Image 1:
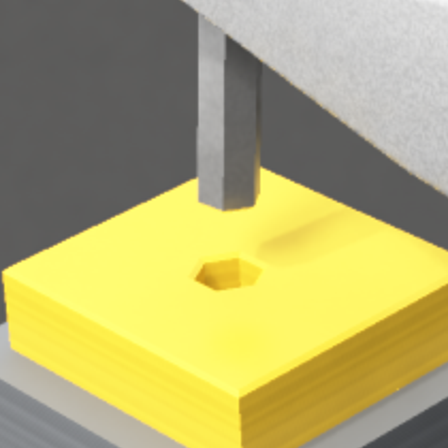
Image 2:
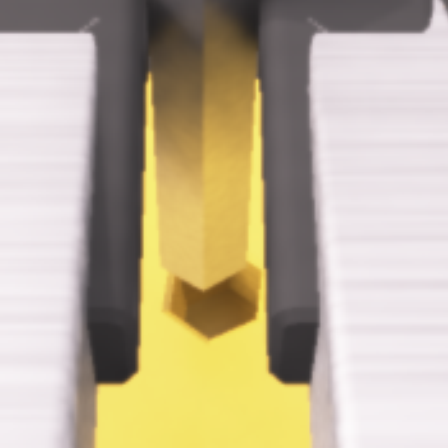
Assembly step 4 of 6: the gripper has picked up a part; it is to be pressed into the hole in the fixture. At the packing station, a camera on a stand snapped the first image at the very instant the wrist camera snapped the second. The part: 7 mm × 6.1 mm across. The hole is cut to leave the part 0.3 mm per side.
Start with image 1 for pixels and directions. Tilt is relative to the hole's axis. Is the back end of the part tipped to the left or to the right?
right

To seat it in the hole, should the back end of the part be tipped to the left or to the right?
left

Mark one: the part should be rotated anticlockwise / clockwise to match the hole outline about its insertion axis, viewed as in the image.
clockwise

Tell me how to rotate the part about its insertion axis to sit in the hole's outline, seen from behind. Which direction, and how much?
Clockwise, 7 degrees

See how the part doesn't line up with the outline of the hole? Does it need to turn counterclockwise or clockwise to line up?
clockwise

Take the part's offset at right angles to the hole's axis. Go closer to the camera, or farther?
Farther.

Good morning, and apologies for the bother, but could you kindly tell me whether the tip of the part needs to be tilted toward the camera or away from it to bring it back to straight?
Away

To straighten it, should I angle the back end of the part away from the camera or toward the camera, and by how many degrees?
Toward the camera, 3 degrees
